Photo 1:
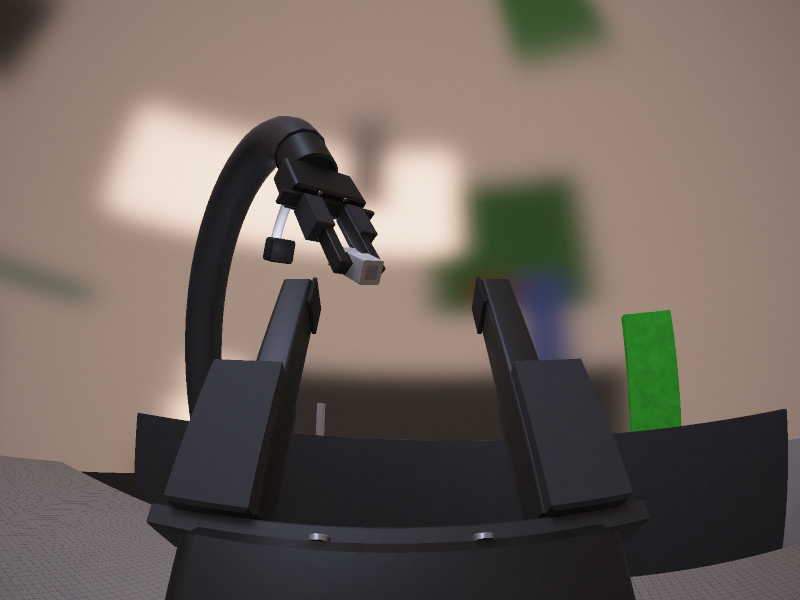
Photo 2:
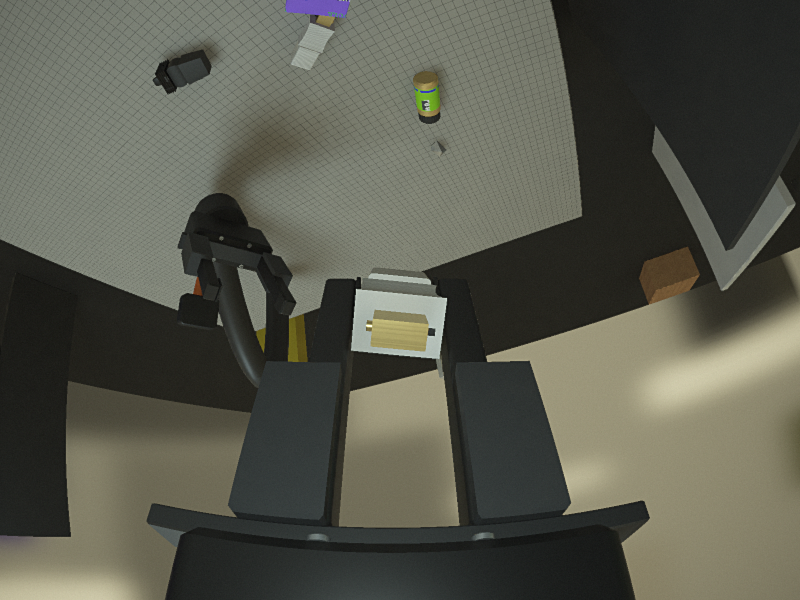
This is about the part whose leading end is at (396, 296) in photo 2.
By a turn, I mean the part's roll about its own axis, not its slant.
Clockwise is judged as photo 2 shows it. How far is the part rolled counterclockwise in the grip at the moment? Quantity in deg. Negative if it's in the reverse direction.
-5.8
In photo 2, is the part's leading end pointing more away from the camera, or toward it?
Away
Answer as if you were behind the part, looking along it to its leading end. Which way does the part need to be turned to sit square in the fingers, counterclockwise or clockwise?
Counterclockwise
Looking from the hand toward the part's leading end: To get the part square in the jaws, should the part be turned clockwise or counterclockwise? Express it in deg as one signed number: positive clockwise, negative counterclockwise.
-5.8
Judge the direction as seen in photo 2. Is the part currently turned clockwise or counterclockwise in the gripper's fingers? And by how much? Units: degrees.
Clockwise, 5.8 degrees
